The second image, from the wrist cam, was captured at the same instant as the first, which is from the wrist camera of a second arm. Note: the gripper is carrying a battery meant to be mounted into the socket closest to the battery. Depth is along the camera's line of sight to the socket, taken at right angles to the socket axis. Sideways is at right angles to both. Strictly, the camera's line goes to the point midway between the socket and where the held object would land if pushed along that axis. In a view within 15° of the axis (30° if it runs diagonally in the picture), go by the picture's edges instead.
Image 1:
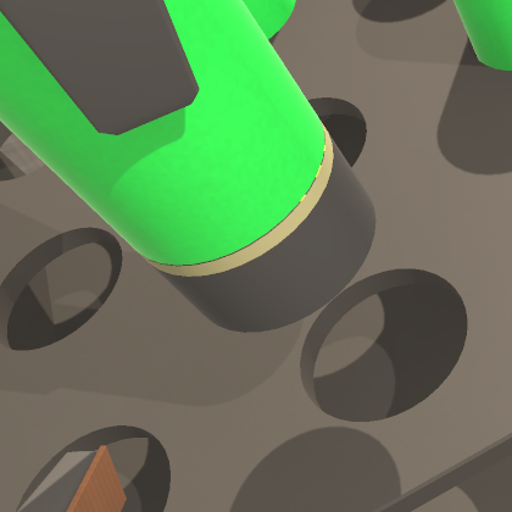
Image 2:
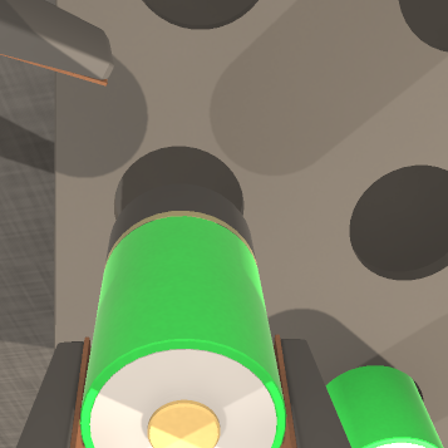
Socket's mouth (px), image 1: [382, 341]
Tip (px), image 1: [284, 249]
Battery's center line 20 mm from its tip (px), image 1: [192, 138]
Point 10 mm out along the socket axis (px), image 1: [352, 304]
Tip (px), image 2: [180, 249]
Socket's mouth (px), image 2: [179, 208]
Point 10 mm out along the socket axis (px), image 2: [179, 228]
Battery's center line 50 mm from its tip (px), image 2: [183, 427]
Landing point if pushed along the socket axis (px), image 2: [180, 196]
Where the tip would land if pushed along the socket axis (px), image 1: [367, 350]
